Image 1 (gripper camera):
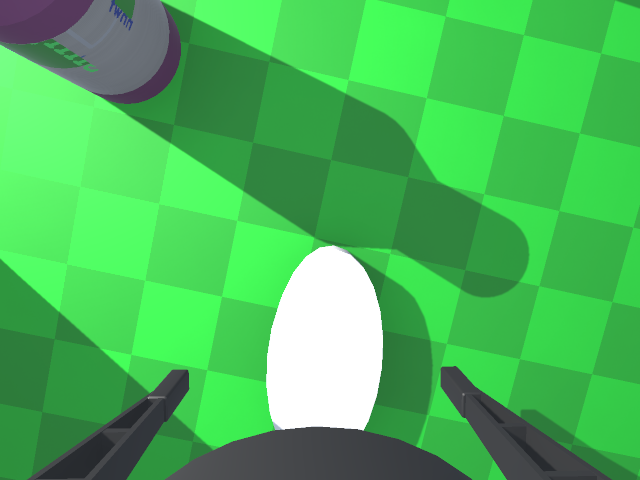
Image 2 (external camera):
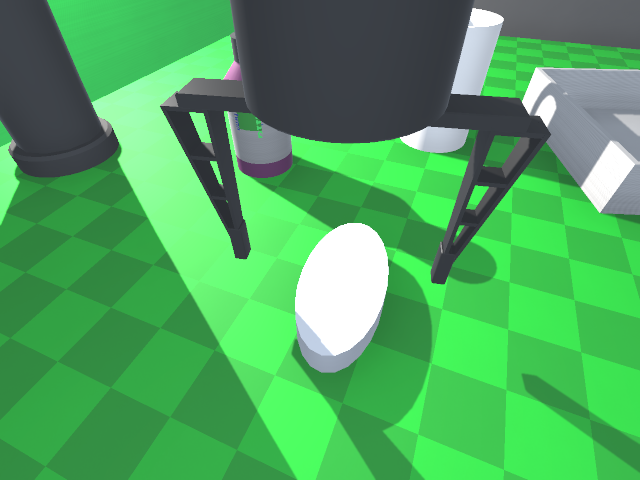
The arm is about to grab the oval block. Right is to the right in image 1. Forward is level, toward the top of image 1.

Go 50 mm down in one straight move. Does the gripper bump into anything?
Yes
